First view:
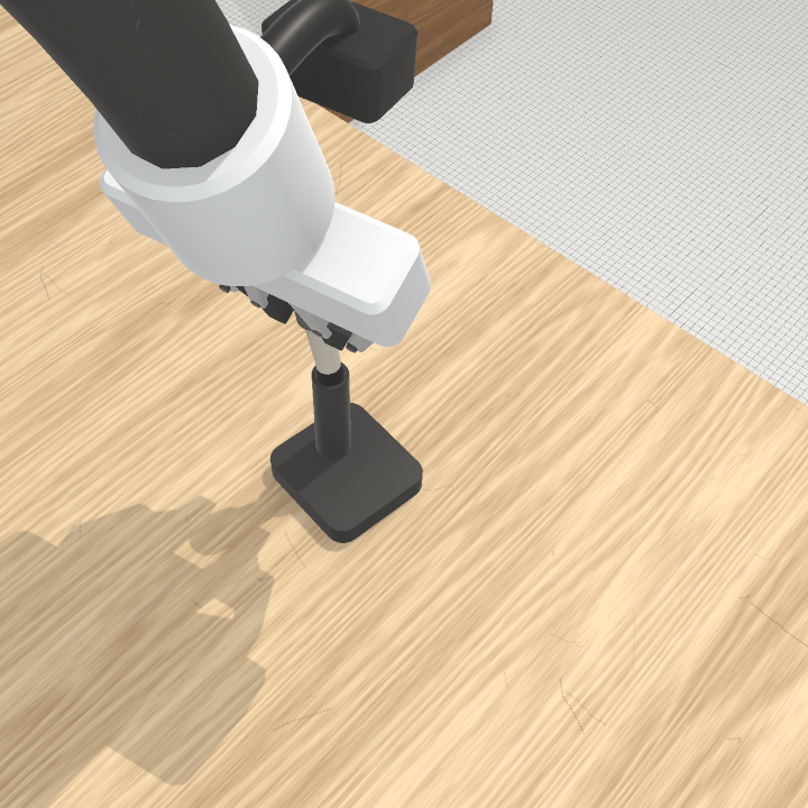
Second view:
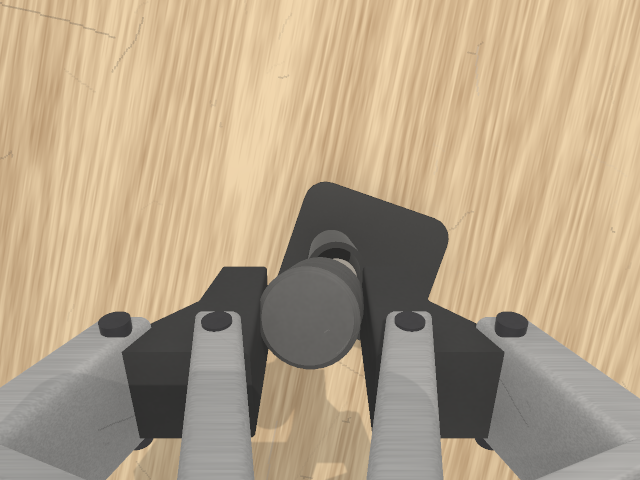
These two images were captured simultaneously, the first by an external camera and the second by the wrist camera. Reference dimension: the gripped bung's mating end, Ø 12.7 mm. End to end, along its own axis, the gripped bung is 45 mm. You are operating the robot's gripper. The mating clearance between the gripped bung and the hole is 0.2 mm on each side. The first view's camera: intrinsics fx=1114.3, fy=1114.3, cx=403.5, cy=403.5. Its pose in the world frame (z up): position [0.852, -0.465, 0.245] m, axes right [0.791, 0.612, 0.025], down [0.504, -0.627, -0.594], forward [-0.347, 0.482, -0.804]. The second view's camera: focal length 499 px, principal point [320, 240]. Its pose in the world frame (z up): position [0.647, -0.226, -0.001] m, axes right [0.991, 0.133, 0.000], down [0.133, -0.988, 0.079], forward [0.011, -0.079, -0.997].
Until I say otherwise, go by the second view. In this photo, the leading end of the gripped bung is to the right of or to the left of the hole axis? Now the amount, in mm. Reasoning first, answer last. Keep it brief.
Tip at [336, 278], hole at [336, 271]
Gap along the axis ≈ 7.1 mm
Pushed straight in, it lands at [335, 274]
Its miss has a component of 0.5 px to the left
Scale that way ≈ 3.69 px/mm
Offset = 0.5 / 3.69 = 0.1 mm
So: left, 0.1 mm
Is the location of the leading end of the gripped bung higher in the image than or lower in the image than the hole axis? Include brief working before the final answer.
Tip at [336, 278], hole at [336, 271]
Gap along the axis ≈ 7.1 mm
Pushed straight in, it lands at [335, 274]
Its miss has a component of 2.8 px toward the bottom of the picture
Scale that way ≈ 3.66 px/mm
Offset = 2.8 / 3.66 = 0.8 mm
So: lower
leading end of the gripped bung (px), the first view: [328, 365]
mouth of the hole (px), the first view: [330, 374]
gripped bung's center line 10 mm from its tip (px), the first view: [325, 348]
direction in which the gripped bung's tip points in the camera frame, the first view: [0.10, 0.65, 0.75]
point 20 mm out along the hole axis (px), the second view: [339, 284]
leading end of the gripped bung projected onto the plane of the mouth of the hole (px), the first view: [329, 375]
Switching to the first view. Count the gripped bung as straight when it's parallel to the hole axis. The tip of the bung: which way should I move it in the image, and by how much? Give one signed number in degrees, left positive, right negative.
7°
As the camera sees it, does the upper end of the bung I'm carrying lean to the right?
No
